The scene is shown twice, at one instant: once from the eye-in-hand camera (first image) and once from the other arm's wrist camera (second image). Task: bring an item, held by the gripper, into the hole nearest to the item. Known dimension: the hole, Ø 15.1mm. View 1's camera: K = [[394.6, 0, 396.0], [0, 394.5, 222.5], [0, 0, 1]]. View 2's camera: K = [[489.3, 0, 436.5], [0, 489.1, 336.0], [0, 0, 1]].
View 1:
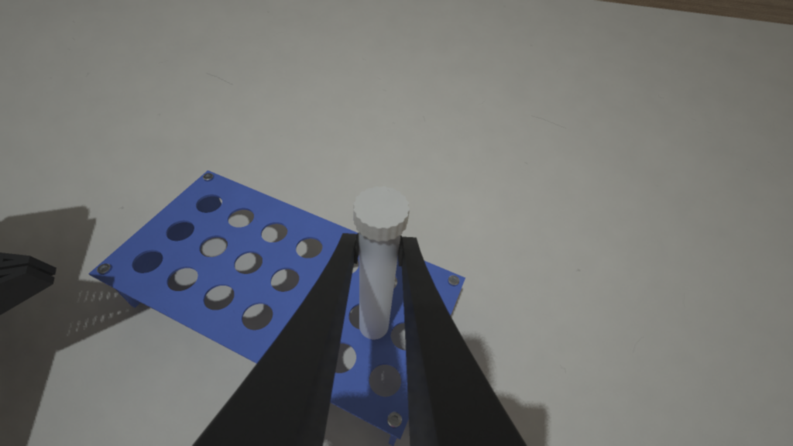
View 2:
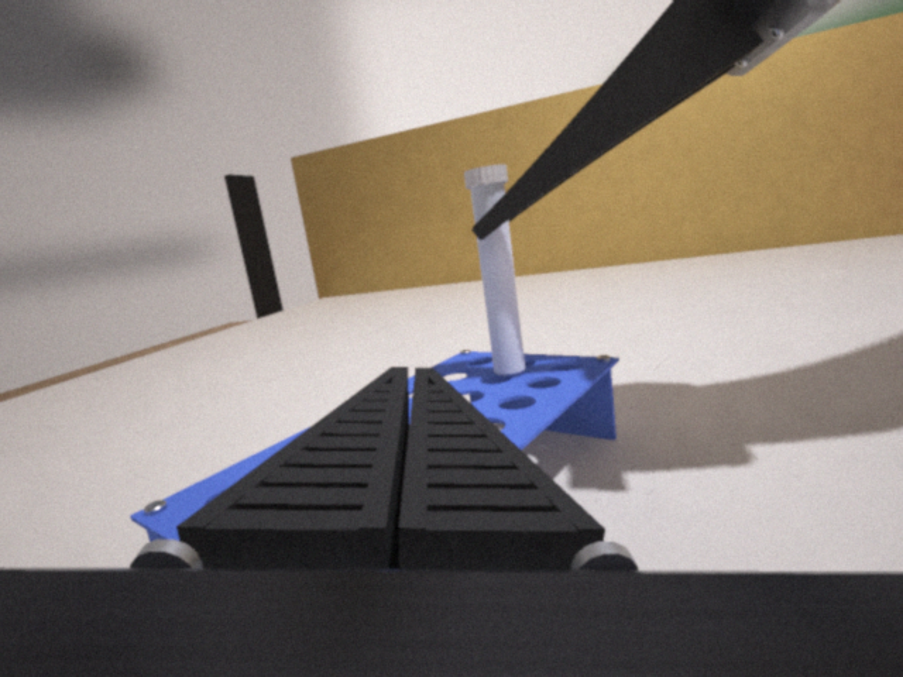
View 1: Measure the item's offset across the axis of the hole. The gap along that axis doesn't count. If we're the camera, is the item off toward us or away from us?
toward us

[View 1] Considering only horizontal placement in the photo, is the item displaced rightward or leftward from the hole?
It's displaced rightward.

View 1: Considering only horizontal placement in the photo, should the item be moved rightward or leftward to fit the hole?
It should be moved leftward.

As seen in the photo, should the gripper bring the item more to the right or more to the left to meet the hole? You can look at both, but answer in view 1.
It should bring it more to the left.
